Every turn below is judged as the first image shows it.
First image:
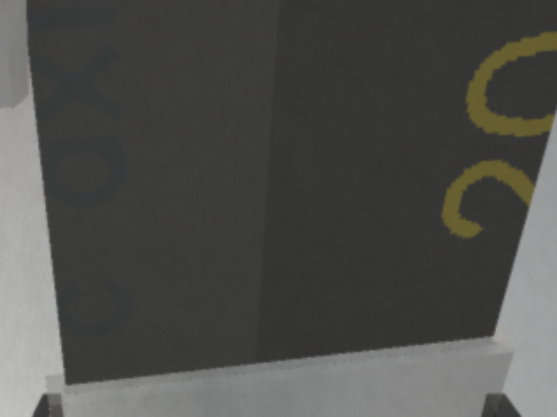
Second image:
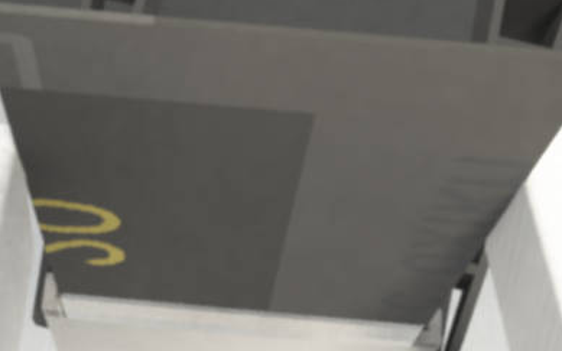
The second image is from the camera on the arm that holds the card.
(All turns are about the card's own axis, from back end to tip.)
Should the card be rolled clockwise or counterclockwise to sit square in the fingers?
counterclockwise
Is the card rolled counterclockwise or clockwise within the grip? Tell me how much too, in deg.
clockwise, 5 degrees
